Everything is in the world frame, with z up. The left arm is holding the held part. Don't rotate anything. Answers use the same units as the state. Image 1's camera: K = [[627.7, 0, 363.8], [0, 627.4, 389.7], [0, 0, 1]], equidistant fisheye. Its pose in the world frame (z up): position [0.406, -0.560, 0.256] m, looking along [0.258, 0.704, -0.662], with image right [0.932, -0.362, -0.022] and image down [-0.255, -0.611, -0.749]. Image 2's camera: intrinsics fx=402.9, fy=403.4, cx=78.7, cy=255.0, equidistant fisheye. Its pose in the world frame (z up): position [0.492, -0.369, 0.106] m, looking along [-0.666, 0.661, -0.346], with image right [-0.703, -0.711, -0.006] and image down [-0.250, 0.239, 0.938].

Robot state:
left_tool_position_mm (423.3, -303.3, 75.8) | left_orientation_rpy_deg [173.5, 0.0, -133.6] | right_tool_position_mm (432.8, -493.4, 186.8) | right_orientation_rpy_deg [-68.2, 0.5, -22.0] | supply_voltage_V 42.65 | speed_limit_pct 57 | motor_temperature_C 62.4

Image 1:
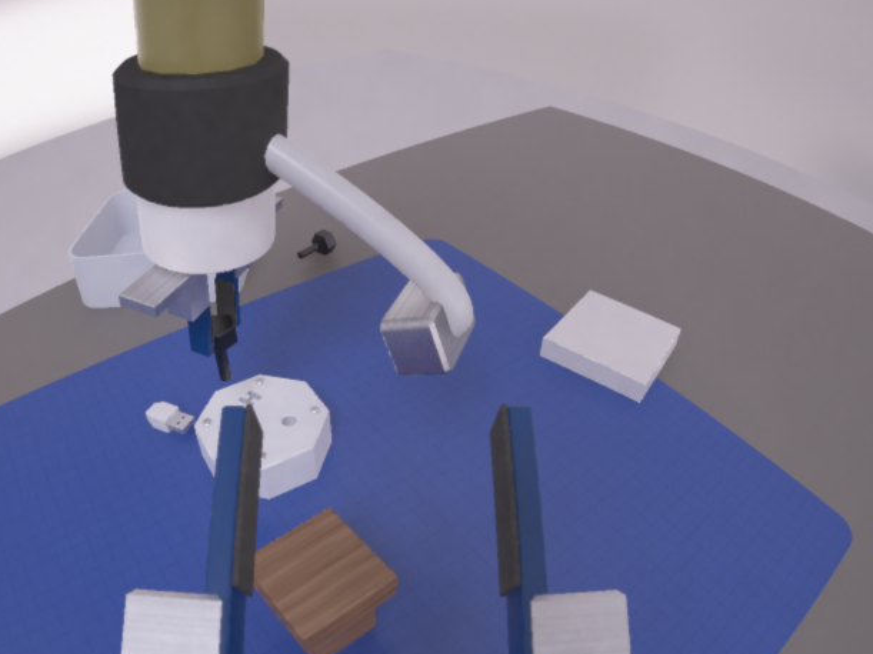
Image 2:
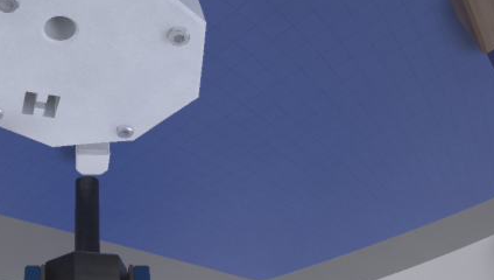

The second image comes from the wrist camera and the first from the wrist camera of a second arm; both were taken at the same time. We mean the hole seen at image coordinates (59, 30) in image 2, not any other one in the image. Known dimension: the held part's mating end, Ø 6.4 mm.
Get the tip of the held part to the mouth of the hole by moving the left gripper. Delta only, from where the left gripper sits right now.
(26.9, -16.8, -25.6)
